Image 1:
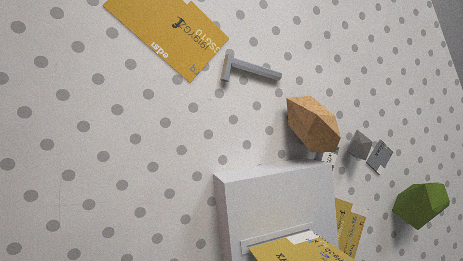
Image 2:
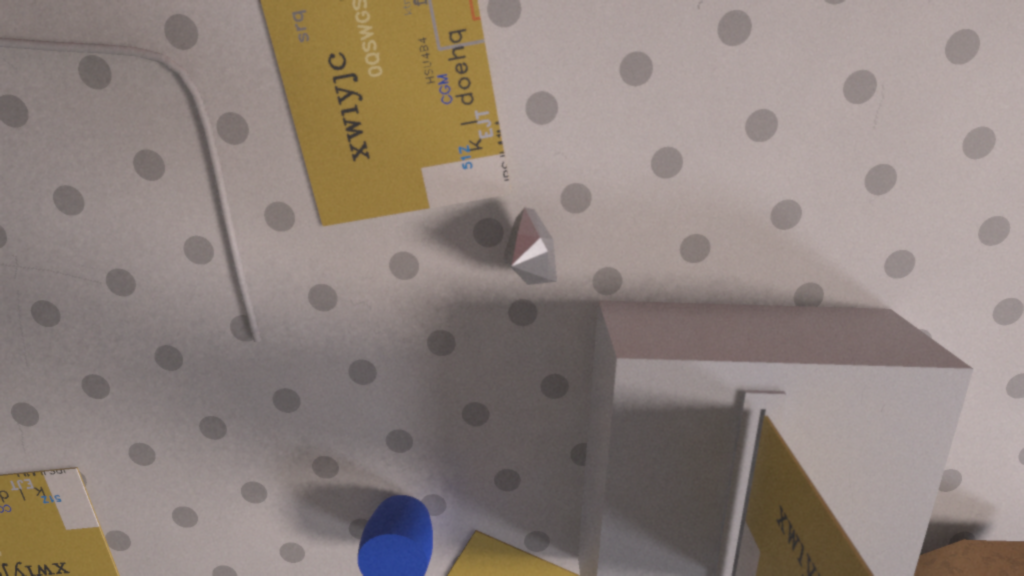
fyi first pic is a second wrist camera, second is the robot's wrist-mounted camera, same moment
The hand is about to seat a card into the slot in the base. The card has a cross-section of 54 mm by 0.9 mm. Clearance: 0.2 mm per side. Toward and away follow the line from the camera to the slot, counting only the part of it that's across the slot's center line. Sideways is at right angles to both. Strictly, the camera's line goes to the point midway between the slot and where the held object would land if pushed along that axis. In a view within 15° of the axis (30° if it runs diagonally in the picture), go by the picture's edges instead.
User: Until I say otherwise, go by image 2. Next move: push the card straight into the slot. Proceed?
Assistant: Yes. It's lined up and straight, so push it straight in.
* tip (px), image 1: (281, 239)
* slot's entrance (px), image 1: (279, 237)
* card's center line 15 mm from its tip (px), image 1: (292, 249)
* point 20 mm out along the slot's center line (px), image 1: (294, 250)
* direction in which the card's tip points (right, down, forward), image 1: [-0.30, -0.01, 0.95]
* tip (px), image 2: (749, 507)
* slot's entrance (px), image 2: (746, 501)
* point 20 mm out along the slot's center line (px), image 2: (774, 557)
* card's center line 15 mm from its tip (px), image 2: (769, 549)
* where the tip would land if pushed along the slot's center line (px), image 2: (746, 502)
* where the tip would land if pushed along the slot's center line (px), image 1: (279, 237)
